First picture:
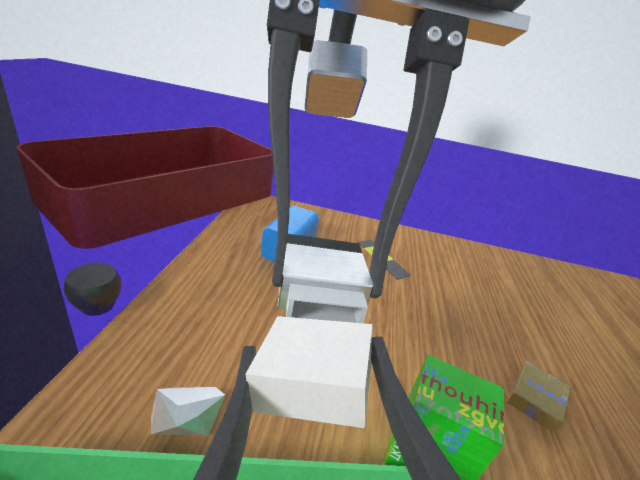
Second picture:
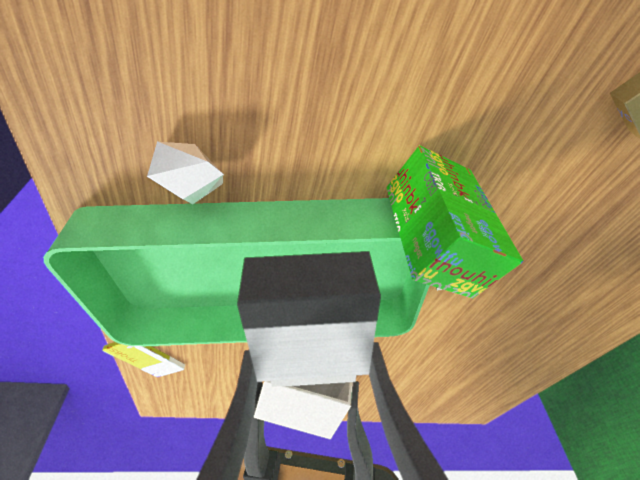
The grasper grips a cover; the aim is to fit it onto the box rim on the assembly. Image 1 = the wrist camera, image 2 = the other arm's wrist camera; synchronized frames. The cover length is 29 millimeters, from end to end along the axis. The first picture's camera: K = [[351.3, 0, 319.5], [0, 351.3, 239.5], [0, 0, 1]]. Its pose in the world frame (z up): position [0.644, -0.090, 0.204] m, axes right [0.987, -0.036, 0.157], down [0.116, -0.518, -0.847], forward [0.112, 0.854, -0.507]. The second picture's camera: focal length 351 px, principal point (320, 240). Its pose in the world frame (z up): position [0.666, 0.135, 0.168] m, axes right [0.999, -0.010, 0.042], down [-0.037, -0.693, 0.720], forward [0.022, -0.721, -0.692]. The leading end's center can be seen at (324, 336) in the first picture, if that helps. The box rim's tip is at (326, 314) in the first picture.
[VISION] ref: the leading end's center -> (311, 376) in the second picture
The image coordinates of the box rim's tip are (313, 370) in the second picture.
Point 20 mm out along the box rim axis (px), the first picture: (331, 351)
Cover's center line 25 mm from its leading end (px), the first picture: (308, 389)
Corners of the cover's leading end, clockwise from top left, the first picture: (277, 315), (372, 323), (371, 357), (281, 348)
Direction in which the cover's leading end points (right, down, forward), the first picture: [0.20, -0.36, 0.91]
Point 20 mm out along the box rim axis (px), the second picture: (314, 397)
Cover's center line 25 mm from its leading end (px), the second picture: (297, 406)
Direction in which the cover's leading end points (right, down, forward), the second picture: [0.24, -0.76, -0.60]
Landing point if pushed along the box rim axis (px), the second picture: (310, 363)
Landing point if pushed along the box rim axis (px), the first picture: (322, 320)
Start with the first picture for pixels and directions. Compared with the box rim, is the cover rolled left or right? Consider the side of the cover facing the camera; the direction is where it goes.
Left
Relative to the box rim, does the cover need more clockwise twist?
Yes.
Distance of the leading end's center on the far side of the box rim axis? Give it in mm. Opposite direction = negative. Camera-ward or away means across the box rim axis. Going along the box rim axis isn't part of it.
2.6
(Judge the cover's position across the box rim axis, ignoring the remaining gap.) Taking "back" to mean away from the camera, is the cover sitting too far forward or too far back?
too far back
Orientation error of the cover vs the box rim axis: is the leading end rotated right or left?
Right
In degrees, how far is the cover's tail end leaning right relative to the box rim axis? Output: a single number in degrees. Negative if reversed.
-14
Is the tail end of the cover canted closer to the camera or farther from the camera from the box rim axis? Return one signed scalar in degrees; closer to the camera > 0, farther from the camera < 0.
4
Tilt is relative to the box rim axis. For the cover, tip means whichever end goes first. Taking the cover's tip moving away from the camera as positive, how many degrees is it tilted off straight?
4°
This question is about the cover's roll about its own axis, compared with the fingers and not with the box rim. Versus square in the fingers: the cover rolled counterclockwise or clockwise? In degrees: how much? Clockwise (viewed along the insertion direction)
0°
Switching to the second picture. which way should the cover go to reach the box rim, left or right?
right
